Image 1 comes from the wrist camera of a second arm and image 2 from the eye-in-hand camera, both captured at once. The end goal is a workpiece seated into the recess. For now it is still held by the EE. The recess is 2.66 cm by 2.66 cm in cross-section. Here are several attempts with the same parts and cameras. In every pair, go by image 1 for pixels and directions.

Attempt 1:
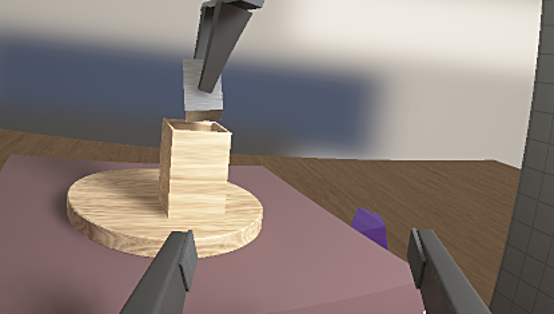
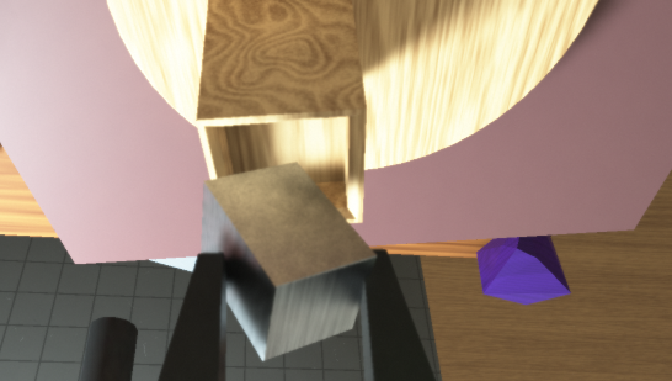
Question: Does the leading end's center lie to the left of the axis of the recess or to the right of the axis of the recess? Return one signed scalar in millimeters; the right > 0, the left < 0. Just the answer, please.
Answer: 4.2

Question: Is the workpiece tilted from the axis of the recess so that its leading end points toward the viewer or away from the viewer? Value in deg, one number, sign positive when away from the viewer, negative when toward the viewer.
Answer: -26

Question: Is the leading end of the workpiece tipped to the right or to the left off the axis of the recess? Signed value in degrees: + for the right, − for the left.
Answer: 9

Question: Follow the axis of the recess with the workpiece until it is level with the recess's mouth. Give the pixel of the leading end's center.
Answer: [202, 128]

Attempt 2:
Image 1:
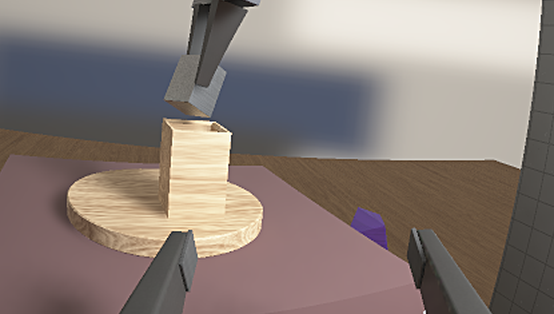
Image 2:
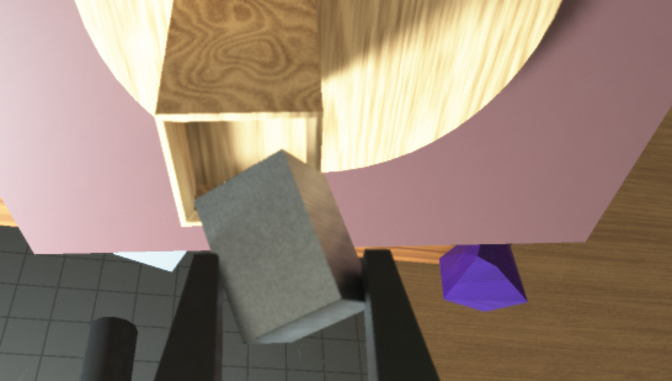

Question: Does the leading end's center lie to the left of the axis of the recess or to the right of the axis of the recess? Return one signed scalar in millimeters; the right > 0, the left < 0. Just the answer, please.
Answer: -5.9

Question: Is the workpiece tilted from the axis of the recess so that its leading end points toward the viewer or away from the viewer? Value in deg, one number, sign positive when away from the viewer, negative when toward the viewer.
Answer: -24

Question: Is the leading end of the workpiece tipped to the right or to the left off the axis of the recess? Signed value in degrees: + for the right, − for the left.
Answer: -14

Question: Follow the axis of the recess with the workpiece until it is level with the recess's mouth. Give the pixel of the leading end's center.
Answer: [185, 123]

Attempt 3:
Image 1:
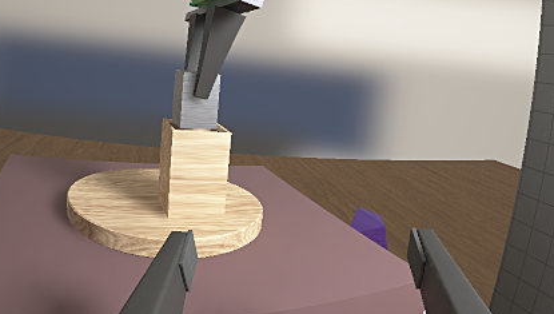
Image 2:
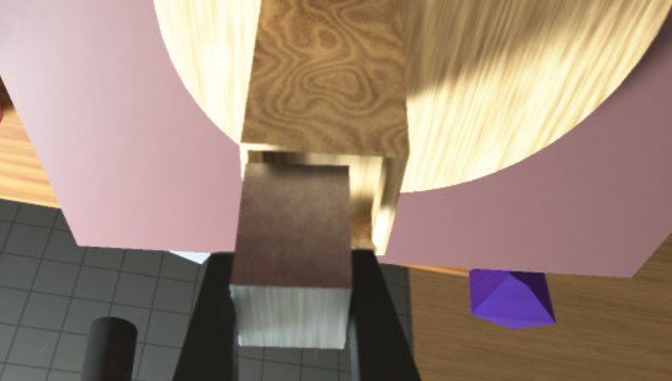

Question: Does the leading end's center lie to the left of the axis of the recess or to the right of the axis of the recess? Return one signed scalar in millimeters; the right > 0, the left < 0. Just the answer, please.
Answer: -1.2

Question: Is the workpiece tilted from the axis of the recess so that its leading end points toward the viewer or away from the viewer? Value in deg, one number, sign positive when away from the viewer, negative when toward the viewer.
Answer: -1

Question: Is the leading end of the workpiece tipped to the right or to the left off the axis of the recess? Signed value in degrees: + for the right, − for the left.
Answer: 1

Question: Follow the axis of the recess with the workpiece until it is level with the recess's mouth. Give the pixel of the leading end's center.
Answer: [193, 127]

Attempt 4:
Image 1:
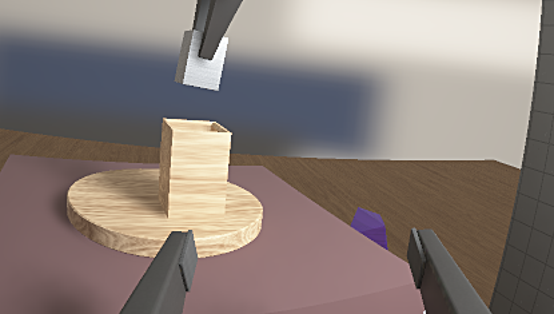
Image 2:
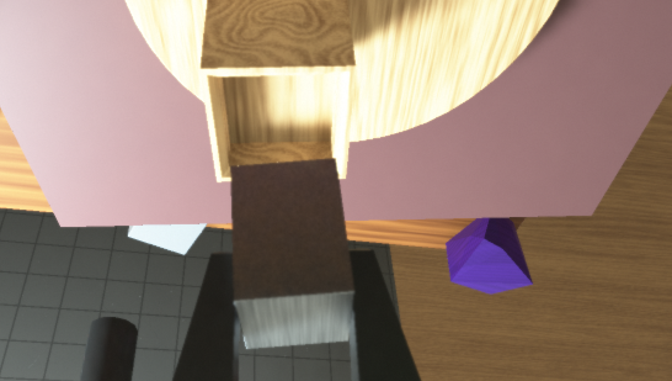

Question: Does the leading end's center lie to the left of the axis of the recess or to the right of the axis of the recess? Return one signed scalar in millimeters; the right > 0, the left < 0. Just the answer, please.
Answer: -2.2

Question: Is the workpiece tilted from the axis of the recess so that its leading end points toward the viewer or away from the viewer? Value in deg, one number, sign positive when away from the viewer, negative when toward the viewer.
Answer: -4

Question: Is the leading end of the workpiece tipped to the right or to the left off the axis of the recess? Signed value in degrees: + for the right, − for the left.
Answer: -5

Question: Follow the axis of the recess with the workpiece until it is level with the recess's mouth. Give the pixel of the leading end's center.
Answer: [191, 125]

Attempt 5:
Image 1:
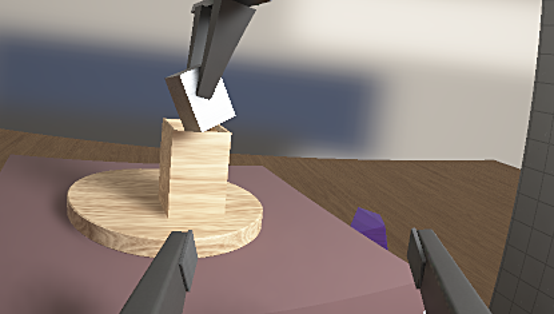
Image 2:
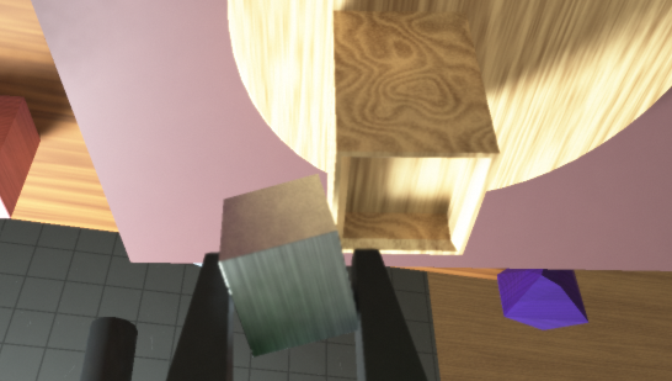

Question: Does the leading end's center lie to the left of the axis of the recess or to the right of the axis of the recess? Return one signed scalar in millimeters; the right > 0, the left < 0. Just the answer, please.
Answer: 7.7

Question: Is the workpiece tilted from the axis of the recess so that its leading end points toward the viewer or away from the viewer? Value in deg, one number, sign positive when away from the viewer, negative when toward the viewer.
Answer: 1

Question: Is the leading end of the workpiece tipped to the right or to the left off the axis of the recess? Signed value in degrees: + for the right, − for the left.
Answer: 27

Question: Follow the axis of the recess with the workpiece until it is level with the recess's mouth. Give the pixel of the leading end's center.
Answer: [208, 136]
